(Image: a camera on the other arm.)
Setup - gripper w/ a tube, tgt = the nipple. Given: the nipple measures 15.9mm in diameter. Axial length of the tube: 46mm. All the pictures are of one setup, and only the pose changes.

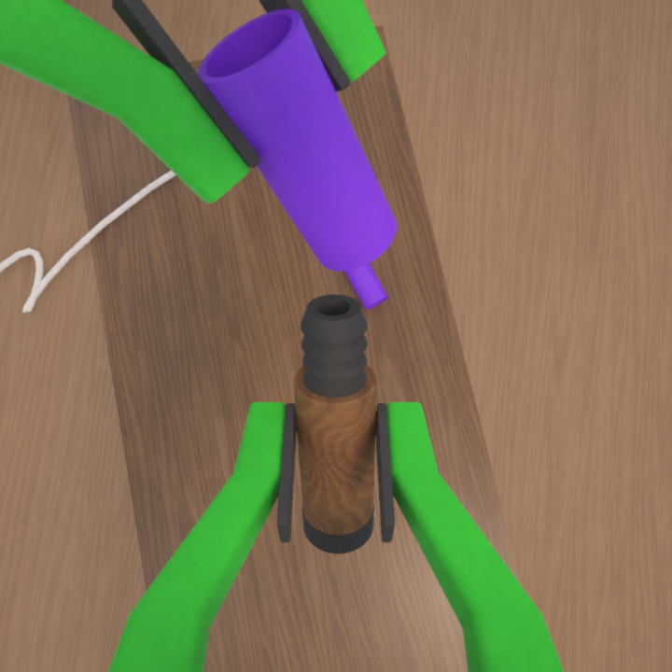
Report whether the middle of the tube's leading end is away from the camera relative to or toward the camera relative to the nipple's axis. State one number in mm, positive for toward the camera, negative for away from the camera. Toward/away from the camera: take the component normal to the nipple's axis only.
-3.6
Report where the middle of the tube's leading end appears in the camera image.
(356, 238)

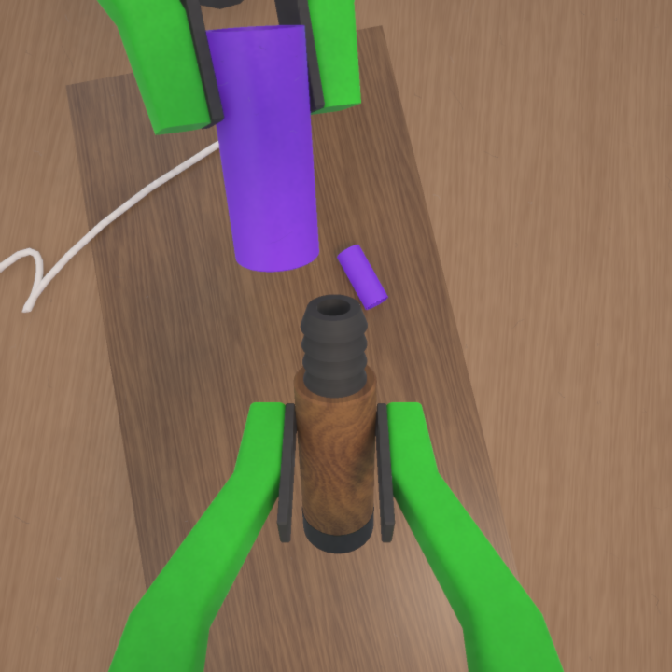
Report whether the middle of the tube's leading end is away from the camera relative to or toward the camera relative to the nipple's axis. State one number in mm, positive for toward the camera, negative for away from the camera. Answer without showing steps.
-7.2
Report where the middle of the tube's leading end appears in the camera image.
(277, 254)

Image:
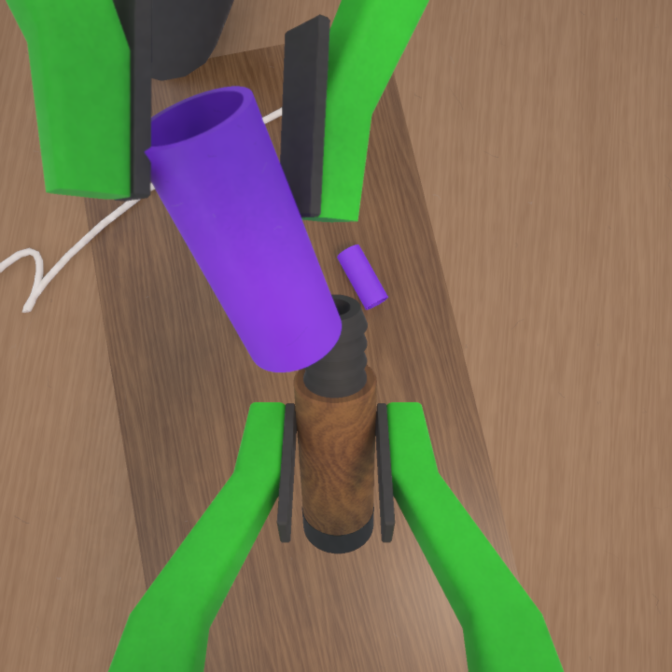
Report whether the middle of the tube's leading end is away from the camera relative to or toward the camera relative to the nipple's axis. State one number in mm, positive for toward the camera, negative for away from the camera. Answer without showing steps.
18.2
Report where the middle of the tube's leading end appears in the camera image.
(295, 336)

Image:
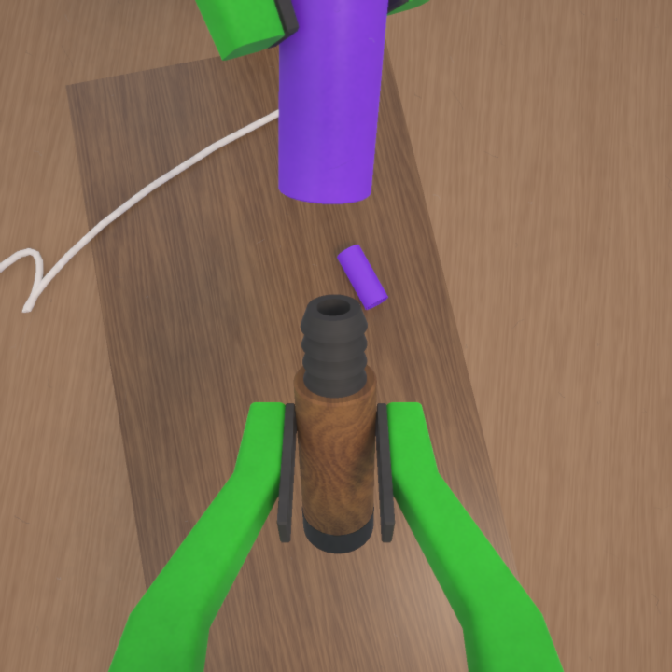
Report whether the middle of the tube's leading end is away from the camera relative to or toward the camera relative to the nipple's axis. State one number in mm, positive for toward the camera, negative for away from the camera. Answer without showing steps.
-1.7
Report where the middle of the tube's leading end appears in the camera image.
(324, 190)

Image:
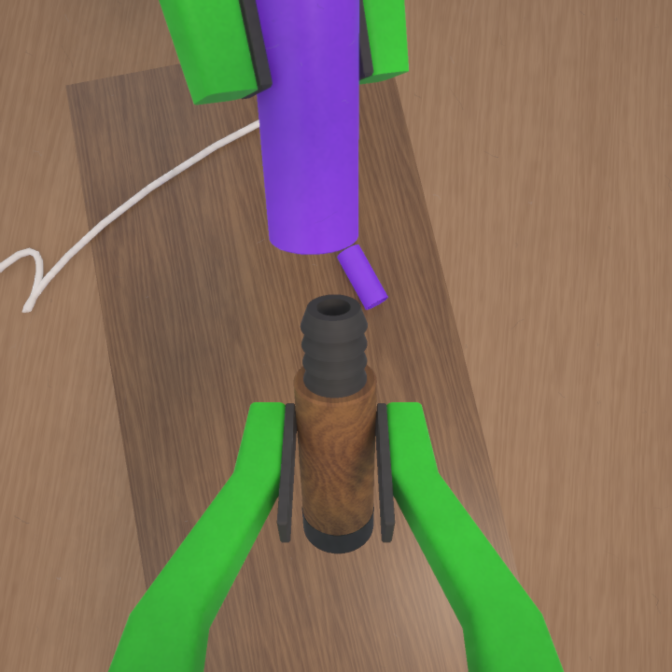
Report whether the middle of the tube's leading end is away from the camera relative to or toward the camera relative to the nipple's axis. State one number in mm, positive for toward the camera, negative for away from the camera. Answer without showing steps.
-1.0
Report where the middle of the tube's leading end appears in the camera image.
(313, 236)

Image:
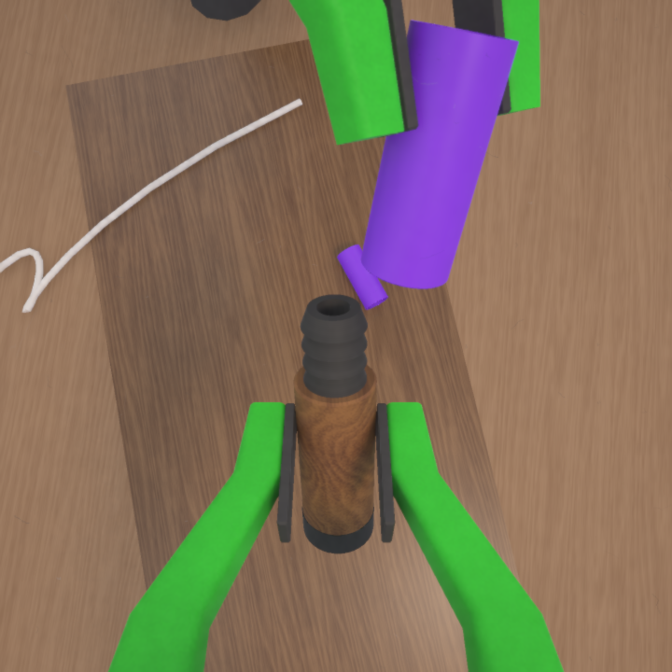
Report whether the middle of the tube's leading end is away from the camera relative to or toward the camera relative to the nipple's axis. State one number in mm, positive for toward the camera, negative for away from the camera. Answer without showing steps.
1.8
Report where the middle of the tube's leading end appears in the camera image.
(404, 268)

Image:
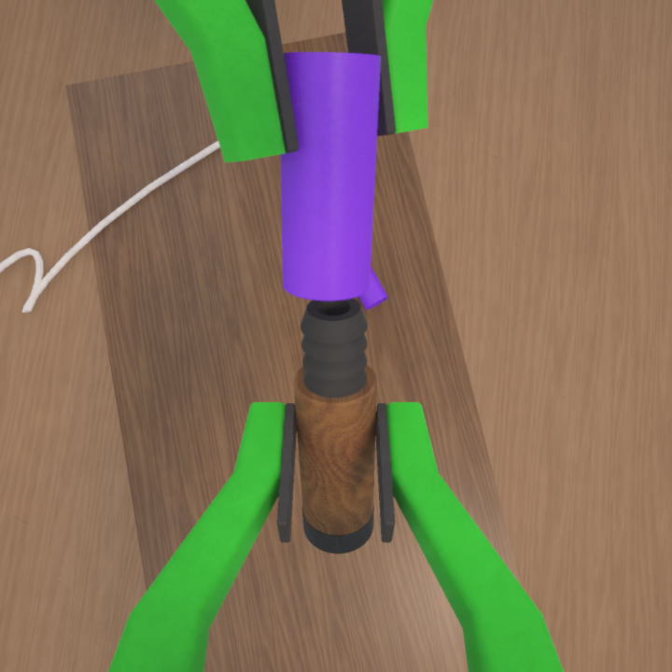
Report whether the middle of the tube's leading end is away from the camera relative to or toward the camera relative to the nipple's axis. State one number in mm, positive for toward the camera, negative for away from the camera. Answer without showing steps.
2.0
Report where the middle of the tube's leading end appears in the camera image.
(326, 286)

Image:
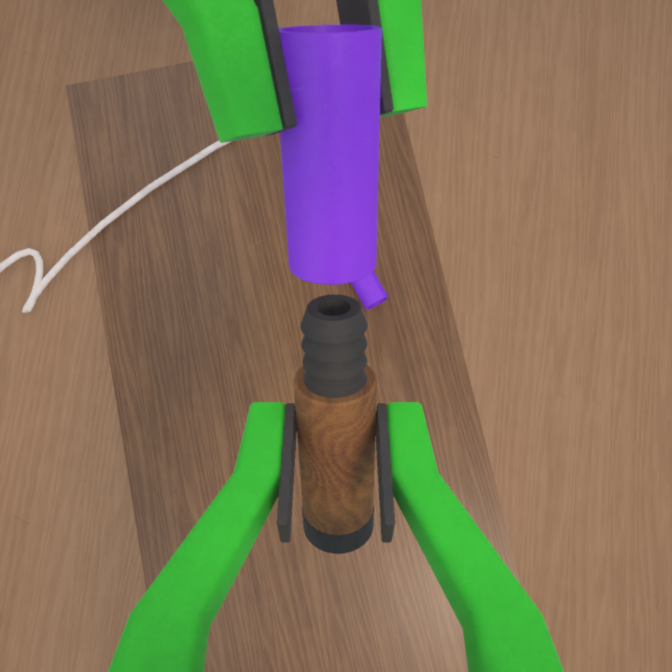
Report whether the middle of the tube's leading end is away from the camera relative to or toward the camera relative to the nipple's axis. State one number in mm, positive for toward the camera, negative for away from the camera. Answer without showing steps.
0.0
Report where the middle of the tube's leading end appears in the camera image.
(332, 265)
